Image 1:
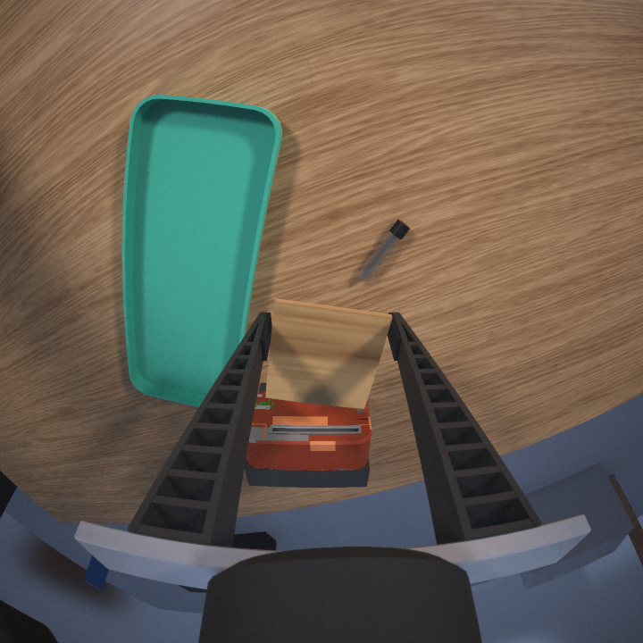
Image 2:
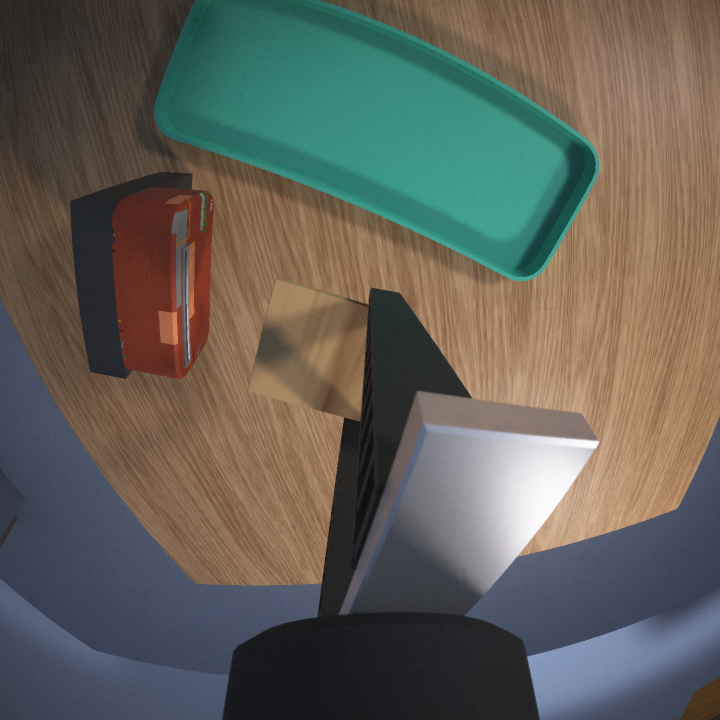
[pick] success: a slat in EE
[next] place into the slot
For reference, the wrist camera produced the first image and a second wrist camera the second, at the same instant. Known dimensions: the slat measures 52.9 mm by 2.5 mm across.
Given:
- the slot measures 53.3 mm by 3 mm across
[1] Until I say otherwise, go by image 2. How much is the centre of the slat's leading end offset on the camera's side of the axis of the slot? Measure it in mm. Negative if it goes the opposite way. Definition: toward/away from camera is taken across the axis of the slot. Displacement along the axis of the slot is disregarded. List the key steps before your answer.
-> Image 2: leading end at (260, 337), slot at (186, 309)
Image 1: leading end at (315, 402), slot at (315, 429)
Let g be the gap along the axis, d the offset away from image 2's camera, and s the offset downward in image 2
s ≈ 7.1 mm
In image 2 it looks 30.6 mm out along the axis: 0.94 g + 0.34 d - 0.01 s = 30.6
In image 1 it looks 0.3 mm across the axis (right is positive): 0.5 d + 0.86 s = 0.3
Solving: g = 36.8 mm, d = -11.6 mm
Answer: 11.6
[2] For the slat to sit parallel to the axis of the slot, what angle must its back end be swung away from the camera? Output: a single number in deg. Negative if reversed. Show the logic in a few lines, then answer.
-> If it were straight, the slat would be seen about 81° from end-on
It's seen about 86° from end-on
Its back end leans 86 - 81 = 5° further from the camera, so its leading end points nearer to the camera
Answer: -5
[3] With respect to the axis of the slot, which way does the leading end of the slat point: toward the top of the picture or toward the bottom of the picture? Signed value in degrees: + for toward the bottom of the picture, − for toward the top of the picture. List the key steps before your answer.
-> Leading end at (260, 337)
30 mm back along its center line: (332, 358)
If it were straight, that would be at (334, 349)
The difference has a component of 9.8 px toward the bottom of the picture
At about 2.51 px/mm, that's 9.8 / 2.51 = 3.9 mm
Its back end leans asin(3.9 / 30) = 7° that way, so its leading end points toward the top of the picture
Answer: -7
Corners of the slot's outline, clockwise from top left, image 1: (272, 427), (357, 427), (358, 430), (272, 430)
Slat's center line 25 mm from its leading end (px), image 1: (322, 365)
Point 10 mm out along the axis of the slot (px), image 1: (315, 418)
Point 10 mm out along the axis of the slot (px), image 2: (207, 312)
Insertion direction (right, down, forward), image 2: [-0.98, -0.15, -0.09]
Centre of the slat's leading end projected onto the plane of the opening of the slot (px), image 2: (175, 324)
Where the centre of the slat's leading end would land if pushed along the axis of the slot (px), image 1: (316, 446)
